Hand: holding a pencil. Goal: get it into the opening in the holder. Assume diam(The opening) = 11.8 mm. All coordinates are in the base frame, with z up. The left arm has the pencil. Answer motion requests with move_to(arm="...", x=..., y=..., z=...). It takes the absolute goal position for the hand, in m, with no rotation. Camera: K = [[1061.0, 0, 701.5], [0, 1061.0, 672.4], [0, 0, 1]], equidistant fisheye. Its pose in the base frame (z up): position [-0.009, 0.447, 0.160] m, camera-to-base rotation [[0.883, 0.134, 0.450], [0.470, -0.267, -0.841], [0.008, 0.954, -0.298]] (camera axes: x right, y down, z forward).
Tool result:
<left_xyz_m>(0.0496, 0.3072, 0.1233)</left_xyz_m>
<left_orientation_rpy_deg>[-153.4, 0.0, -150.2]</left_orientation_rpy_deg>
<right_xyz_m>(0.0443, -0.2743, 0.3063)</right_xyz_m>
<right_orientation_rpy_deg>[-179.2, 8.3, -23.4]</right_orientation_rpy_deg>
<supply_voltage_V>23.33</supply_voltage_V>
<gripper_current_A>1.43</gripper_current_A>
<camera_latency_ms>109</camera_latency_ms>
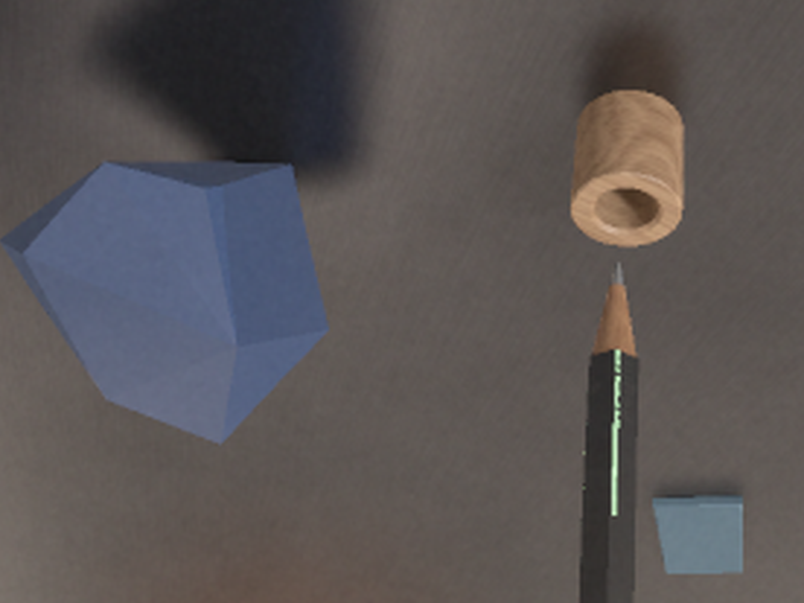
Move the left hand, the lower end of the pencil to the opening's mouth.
move_to(arm="left", x=0.0506, y=0.3078, z=0.1103)
